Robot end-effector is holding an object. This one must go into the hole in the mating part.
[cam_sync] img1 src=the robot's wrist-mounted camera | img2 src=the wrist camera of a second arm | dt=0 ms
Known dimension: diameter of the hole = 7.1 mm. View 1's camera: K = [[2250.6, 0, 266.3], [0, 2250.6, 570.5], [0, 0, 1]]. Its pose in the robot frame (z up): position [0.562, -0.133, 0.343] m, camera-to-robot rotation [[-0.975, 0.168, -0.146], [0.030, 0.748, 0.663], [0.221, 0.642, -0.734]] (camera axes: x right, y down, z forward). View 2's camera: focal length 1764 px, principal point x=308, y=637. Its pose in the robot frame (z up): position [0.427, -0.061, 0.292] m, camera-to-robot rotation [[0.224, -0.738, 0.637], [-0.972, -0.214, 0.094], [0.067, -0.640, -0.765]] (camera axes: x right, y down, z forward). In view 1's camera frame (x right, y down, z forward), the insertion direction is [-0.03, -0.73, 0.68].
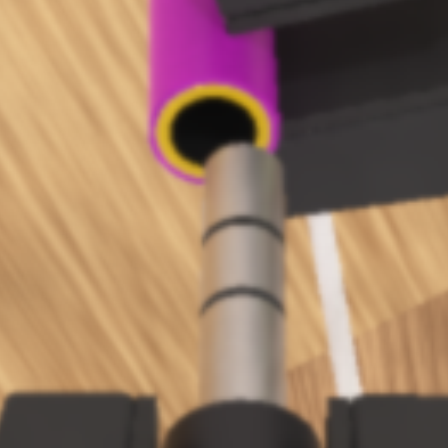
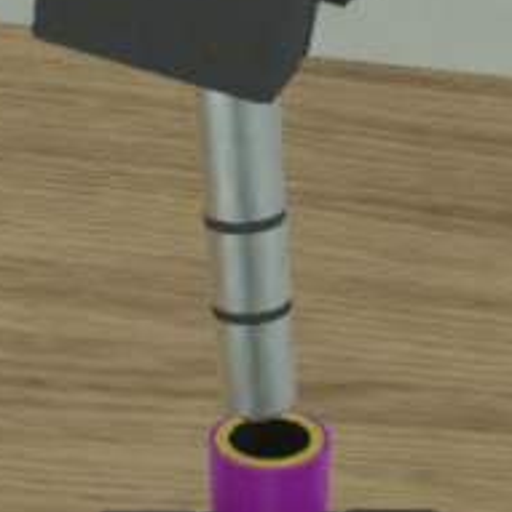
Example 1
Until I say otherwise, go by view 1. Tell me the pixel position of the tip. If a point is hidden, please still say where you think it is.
x=243, y=167
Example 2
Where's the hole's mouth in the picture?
x=213, y=132
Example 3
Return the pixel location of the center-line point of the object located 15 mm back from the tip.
x=242, y=302
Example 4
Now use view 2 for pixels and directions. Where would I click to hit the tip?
x=259, y=408
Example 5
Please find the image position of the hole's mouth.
x=269, y=438
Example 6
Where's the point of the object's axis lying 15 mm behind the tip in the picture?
x=246, y=237
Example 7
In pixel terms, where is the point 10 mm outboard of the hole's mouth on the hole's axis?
x=270, y=333
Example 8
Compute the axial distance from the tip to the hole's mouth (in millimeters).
4.2
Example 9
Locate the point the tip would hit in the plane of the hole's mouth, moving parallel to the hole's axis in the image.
x=259, y=451
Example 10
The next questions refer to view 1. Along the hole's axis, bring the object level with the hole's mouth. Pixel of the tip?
x=242, y=135
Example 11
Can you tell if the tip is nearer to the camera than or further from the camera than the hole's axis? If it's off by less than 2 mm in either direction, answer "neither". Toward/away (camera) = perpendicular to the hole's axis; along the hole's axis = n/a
neither
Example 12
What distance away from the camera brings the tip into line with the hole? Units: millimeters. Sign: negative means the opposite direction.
-0.3
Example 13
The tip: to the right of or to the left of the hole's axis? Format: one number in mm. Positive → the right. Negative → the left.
2.3
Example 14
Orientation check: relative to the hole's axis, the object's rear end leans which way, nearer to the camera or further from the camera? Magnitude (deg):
4.3° further
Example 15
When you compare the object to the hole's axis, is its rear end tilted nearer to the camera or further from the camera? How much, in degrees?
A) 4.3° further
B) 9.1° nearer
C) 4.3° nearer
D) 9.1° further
A
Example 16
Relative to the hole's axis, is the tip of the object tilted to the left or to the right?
right
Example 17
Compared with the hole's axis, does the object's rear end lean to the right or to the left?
left
